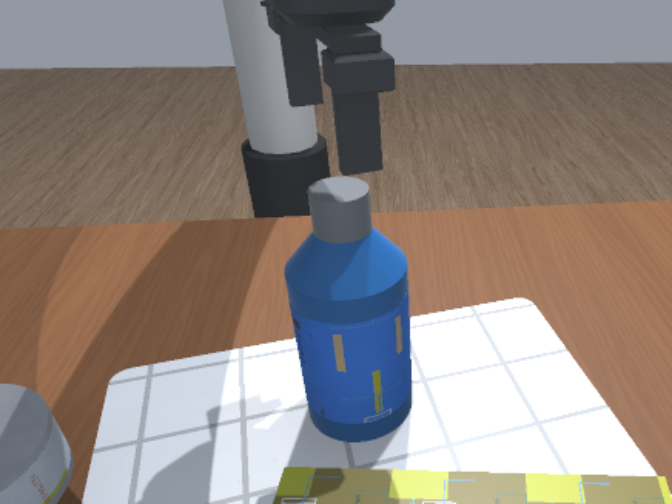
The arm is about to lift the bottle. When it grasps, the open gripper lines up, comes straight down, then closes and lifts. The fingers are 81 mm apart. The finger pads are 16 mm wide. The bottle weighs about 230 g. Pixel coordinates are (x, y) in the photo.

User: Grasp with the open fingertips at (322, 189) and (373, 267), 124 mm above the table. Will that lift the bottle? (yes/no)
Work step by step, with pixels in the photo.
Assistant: Way in: clear.
The fingers overlap it by 15 mm from their tips.
Width at the pads: 28 mm
Once gripped, the pads press on it head-on.
Weight: about 230 g
Center of mass: (353, 327), 1 mm horizontally from the middle of where it's gripped
The pads can hold that.
Answer: yes
